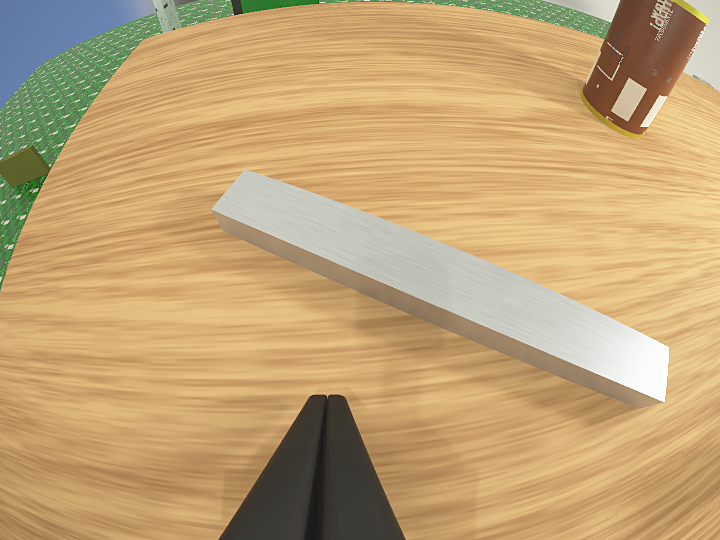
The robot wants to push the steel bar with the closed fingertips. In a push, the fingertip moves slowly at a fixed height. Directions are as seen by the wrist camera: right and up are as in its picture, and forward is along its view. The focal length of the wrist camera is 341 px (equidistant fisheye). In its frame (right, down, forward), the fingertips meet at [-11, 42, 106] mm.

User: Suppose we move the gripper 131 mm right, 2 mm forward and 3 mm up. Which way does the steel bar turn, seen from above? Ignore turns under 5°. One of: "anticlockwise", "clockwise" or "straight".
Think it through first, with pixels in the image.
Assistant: The push goes from [327, 398] to [640, 361].
In the image, it goes mostly right.
The center of mass is at [454, 290].
The push's line passes below the center of mass.
Pushing right, below the center of mass, turns it counterclockwise.
Answer: anticlockwise

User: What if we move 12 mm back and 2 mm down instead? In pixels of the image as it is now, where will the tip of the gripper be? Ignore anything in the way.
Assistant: [324, 420]

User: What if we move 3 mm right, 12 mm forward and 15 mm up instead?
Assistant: [337, 346]
